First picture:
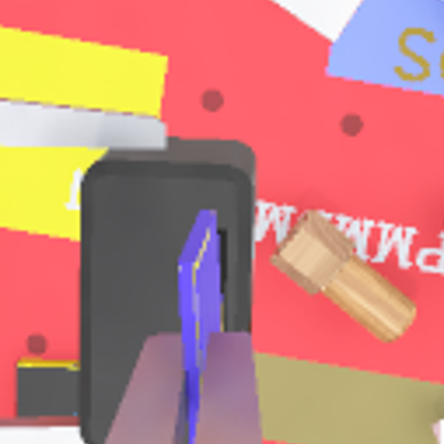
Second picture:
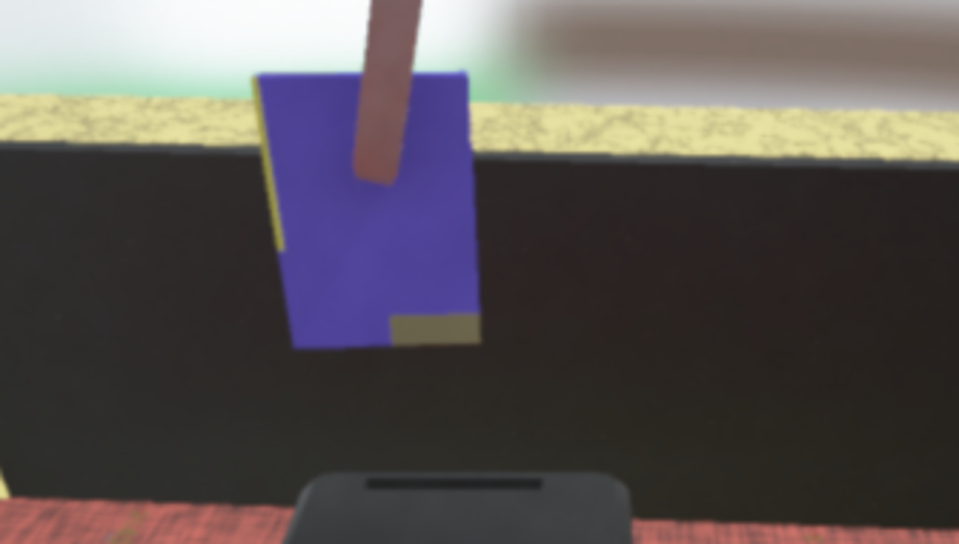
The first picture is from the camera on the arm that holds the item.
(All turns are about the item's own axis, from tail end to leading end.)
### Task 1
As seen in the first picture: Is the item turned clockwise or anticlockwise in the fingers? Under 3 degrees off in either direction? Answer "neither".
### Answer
neither

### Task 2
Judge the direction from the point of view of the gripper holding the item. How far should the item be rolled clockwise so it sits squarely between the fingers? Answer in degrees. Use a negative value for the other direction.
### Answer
0
